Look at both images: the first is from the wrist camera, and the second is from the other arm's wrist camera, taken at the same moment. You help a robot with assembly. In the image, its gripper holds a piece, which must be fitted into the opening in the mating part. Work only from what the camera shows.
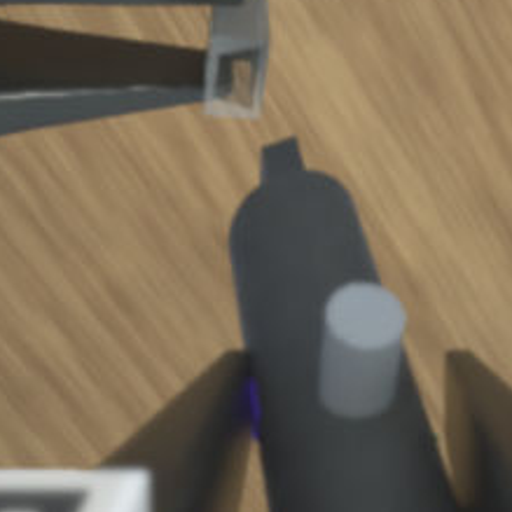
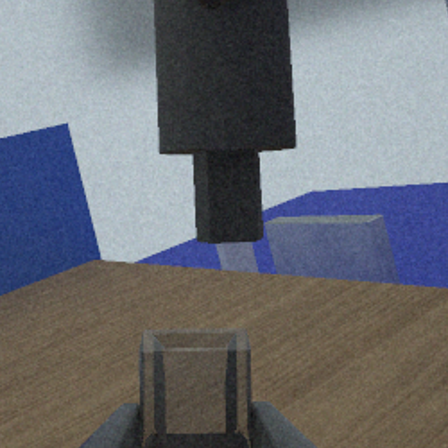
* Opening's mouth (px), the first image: (236, 78)
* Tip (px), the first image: (276, 164)
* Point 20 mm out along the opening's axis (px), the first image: (235, 161)
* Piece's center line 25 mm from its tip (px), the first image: (308, 293)
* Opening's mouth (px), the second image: (194, 339)
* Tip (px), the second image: (232, 241)
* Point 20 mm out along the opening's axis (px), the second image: (193, 202)
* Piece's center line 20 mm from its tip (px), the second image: (226, 115)
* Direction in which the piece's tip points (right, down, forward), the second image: [0.04, 0.99, -0.13]
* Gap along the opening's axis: 12.9 mm
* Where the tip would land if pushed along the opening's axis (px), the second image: (233, 323)
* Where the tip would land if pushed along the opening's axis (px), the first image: (273, 111)
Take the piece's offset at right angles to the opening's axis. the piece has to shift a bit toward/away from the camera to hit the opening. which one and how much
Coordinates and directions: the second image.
toward, 7.1 mm
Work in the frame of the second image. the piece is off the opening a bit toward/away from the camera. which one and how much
away, 7.1 mm
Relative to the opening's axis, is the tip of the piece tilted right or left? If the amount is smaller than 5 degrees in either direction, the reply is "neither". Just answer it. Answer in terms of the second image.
neither
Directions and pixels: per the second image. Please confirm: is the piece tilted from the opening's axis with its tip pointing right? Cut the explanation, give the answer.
Yes
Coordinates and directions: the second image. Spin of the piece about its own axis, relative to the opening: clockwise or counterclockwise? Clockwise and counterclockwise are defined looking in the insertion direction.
Counterclockwise
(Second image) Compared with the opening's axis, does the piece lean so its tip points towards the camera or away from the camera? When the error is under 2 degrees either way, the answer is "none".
Towards
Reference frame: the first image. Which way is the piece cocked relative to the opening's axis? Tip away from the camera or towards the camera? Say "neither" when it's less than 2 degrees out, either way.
neither
